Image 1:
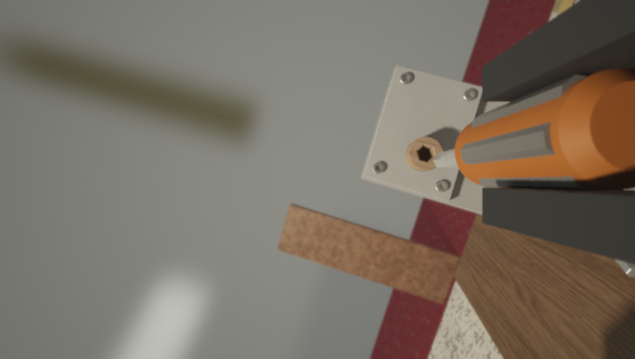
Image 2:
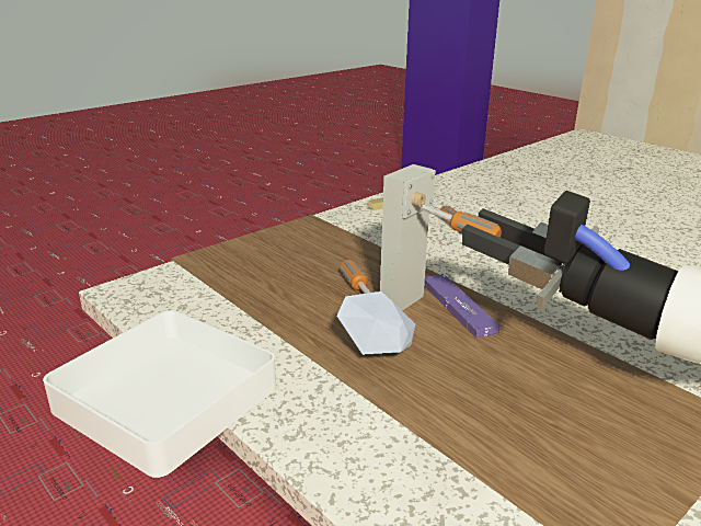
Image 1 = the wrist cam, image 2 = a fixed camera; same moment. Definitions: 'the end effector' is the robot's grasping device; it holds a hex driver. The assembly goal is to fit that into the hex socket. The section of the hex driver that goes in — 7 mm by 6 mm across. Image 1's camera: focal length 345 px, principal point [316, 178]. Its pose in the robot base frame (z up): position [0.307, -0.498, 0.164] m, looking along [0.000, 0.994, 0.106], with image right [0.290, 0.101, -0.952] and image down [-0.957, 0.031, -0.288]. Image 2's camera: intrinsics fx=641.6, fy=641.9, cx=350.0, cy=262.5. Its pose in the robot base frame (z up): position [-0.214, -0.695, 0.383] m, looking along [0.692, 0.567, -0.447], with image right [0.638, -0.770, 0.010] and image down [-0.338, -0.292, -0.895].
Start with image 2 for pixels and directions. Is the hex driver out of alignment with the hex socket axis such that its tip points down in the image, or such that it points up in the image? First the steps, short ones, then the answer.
Tip at [423, 207]
50 mm back along its center line: [463, 223]
If it were straight, that would be at [464, 219]
The difference has a component of 4.1 px down in the image
At about 0.98 px/mm, that's 4.1 / 0.98 = 4.2 mm
Its tail end leans asin(4.2 / 50) = 5° that way, so its tip points up in the image
=> Up
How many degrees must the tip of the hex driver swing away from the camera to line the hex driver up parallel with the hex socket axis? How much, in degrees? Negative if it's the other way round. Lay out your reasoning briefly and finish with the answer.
If it were straight, the hex driver would be seen about 60° from end-on
It's seen about 63° from end-on
Its tail end leans 63 - 60 = 3° away from the camera, so its tip points toward the camera
=> 3
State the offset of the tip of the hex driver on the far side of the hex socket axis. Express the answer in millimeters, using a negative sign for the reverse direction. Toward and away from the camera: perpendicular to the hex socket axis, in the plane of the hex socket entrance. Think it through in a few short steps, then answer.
Image 2: tip at [423, 207], hex socket at [422, 200]
Image 1: tip at [440, 160], hex socket at [426, 153]
Let g be the gap along the axis, d the offset away from image 2's camera, and s the offset downward in image 2
s ≈ 6.2 mm
In image 2 it looks 2.8 mm out along the axis: 0.86 g + 0.5 d = 2.8
In image 1 it looks 3.9 mm out along the axis: 0.23 g + 0.9 d + 0.38 s = 3.9
Solving: g = 2.7 mm, d = 1.0 mm
=> 1.0
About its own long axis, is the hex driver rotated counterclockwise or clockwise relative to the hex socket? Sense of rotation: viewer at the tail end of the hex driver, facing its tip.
Counterclockwise
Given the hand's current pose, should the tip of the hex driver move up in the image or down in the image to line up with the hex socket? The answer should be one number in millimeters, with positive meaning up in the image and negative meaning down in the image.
6.2
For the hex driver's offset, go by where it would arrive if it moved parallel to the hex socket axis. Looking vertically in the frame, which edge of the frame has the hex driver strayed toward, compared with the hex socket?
The bottom edge
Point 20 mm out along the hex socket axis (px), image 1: [437, 147]
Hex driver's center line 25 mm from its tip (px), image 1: [465, 156]
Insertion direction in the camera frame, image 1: [0.10, 0.03, 0.99]
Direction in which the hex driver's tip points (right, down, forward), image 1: [0.01, 0.01, 1.00]
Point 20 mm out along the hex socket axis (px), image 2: [438, 205]
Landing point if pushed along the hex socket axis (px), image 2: [421, 206]
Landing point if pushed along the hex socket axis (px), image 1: [439, 161]
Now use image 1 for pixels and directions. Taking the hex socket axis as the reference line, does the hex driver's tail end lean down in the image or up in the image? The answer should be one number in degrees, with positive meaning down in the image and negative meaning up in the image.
1
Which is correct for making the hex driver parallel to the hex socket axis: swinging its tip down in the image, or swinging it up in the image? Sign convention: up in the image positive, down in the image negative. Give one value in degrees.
-1
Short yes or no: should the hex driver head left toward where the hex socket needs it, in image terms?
Yes
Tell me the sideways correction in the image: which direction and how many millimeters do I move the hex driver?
Left, 5.3 mm
